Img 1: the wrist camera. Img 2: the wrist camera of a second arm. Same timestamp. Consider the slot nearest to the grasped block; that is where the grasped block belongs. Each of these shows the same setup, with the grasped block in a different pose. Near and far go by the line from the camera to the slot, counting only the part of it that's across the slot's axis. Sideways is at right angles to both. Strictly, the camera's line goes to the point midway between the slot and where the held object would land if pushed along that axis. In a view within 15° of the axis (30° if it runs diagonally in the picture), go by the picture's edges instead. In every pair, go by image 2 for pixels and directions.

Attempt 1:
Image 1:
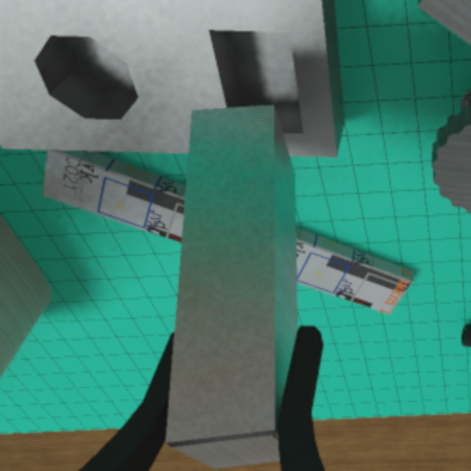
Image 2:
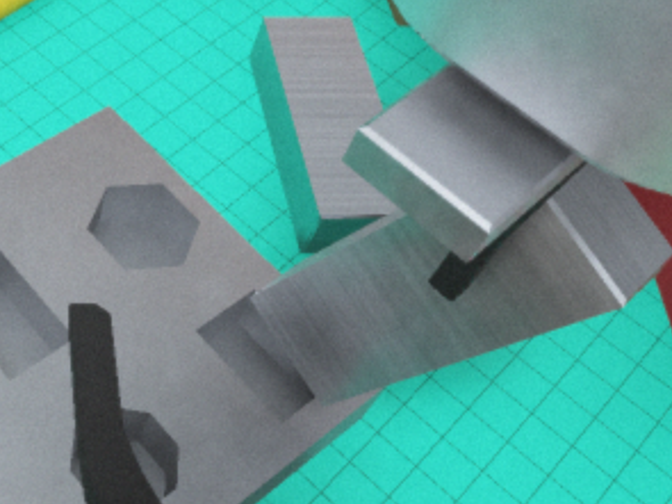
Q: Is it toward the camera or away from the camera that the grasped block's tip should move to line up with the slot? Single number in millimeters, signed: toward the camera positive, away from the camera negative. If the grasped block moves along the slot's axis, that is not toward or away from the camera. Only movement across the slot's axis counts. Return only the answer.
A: -1.6

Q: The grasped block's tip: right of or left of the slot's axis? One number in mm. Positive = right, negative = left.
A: 5.6

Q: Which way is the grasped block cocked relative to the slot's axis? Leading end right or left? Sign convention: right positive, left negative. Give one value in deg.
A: -22
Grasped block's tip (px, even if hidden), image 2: (309, 332)
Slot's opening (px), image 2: (267, 353)
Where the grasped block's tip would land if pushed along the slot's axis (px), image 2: (286, 371)

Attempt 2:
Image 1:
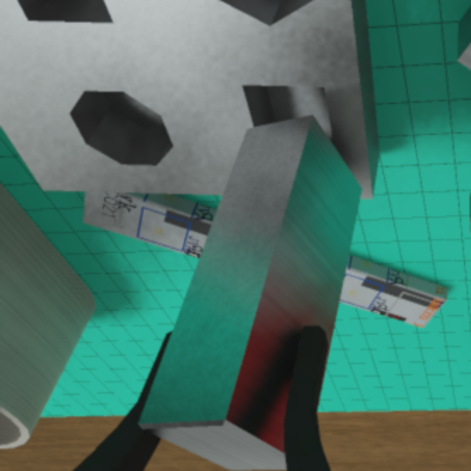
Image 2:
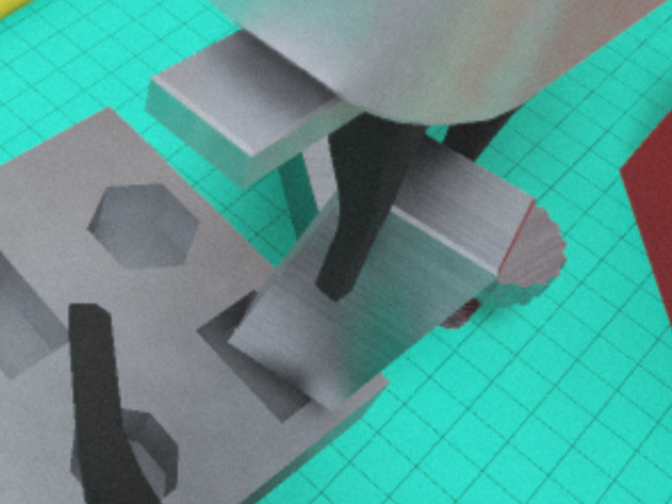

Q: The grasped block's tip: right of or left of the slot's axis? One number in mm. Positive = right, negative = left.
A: 4.7

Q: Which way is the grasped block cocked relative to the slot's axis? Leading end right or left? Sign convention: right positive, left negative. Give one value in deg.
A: -6
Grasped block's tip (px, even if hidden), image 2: (296, 346)
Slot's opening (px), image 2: (267, 353)
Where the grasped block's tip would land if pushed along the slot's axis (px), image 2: (290, 356)

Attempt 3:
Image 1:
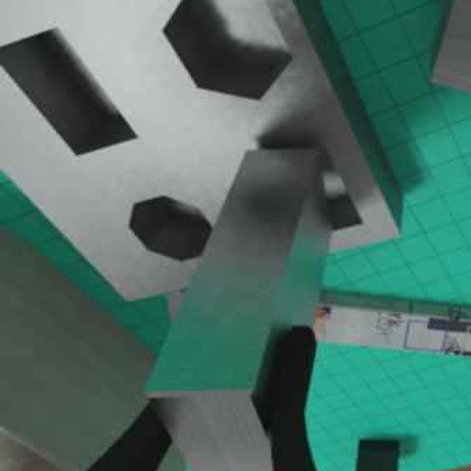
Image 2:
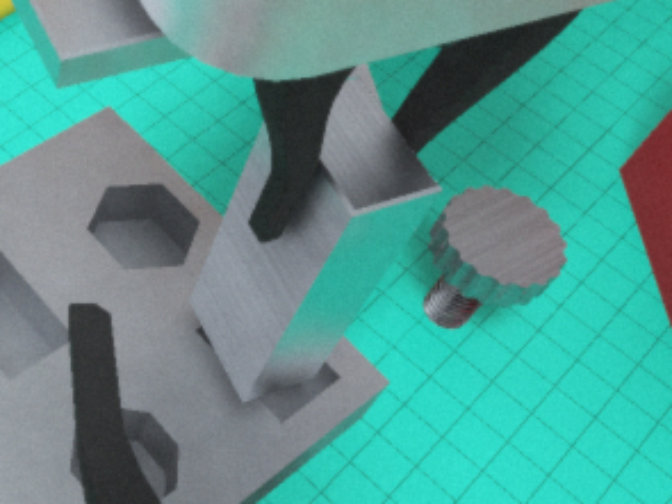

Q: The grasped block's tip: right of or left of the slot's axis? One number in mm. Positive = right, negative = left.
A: -5.0

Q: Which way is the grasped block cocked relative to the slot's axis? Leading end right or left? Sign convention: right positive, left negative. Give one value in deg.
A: -1
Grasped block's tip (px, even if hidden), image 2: (248, 340)
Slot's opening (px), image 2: (267, 353)
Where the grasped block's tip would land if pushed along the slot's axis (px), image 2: (245, 347)

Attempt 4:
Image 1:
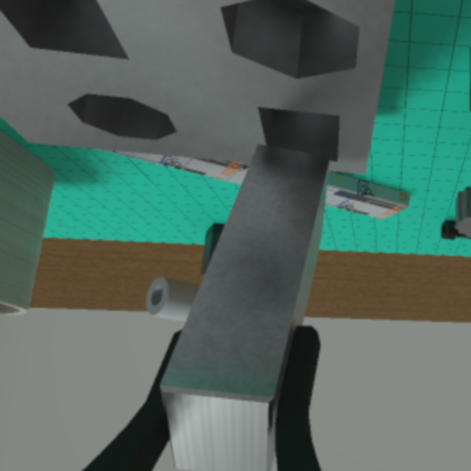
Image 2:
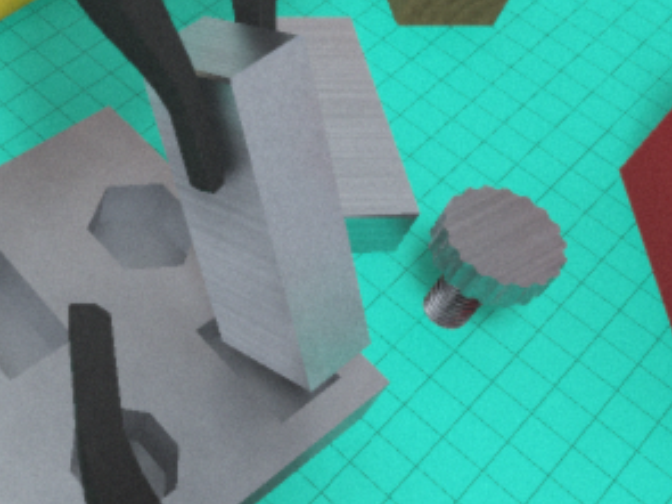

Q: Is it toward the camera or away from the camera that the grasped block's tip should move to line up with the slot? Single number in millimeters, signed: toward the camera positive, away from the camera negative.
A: -3.0

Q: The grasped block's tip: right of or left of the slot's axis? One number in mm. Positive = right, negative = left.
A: 4.1

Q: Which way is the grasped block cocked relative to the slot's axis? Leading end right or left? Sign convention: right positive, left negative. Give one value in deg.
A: 32
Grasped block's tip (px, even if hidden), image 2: (294, 344)
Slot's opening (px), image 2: (267, 353)
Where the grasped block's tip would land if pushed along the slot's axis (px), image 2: (278, 372)

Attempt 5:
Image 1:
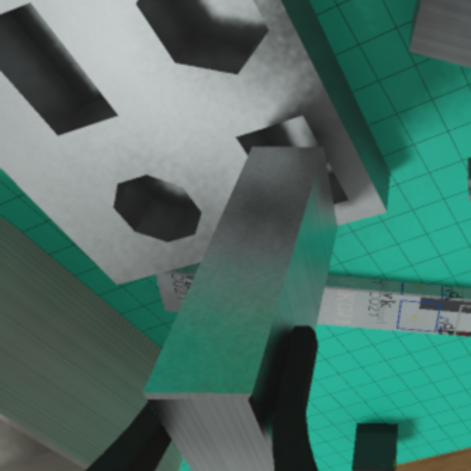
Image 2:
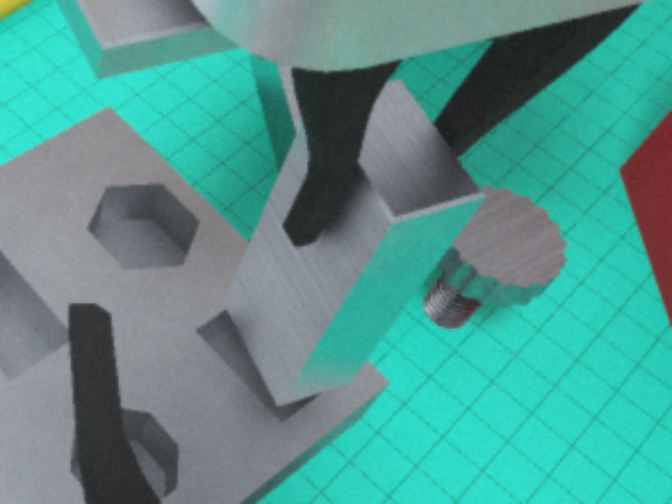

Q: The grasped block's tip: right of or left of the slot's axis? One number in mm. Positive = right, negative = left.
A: 2.2

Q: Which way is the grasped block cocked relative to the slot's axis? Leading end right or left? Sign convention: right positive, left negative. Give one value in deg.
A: 0
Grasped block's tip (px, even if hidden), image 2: (284, 343)
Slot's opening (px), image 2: (267, 353)
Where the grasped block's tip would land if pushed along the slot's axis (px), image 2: (276, 356)
